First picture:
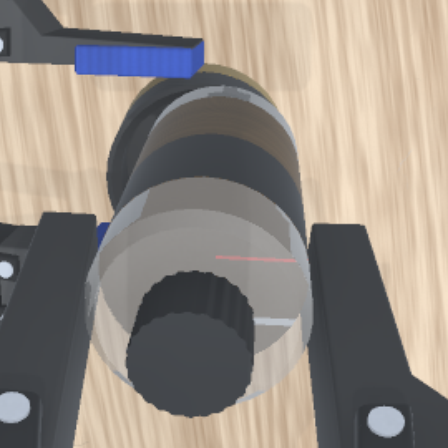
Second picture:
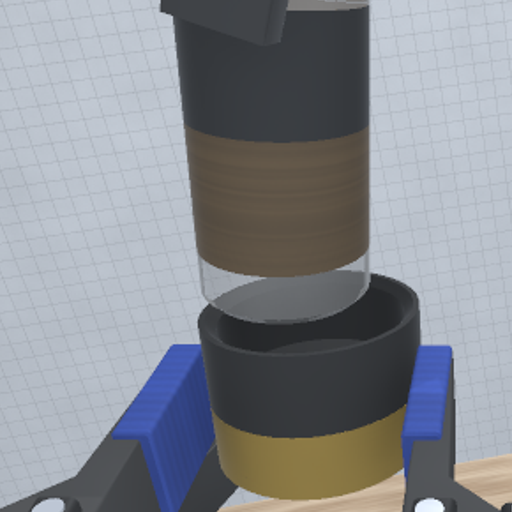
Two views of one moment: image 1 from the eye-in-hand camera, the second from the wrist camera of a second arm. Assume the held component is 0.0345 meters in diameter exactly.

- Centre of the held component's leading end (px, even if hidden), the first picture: [222, 156]
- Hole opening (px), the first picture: [202, 178]
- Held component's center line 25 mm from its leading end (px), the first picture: [215, 197]
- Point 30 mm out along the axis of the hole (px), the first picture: [201, 221]
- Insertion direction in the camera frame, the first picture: [-0.01, -0.20, 0.98]
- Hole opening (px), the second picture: [311, 307]
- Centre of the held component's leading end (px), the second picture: [287, 289]
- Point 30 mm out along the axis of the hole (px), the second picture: [297, 167]
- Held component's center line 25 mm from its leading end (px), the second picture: [282, 178]
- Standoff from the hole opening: 2 mm
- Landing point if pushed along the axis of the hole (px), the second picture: [288, 299]
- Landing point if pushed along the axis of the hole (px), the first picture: [221, 154]
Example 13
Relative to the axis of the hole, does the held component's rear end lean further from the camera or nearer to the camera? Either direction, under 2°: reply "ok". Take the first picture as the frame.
Further
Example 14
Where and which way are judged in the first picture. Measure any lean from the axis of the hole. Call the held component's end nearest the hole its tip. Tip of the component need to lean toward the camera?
No
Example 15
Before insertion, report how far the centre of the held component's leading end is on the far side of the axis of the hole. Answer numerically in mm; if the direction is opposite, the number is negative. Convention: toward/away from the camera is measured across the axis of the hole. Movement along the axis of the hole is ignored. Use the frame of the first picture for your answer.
-6
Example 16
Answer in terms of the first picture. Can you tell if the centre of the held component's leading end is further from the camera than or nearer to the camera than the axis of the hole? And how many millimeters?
6 mm nearer
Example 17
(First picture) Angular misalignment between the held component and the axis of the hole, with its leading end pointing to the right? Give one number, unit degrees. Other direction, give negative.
4
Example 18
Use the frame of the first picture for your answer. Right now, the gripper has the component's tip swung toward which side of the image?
Right
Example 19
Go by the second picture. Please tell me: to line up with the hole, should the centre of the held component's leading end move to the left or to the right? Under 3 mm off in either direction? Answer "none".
Right
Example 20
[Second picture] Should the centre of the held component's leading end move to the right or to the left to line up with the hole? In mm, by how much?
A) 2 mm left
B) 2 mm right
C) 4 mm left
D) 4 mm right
D
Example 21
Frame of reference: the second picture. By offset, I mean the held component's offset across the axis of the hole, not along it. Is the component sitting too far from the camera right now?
Yes
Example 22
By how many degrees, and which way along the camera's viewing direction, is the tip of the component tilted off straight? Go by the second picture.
5° away from the camera
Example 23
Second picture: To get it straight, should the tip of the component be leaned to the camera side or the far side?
Lean it 5° to the camera side.
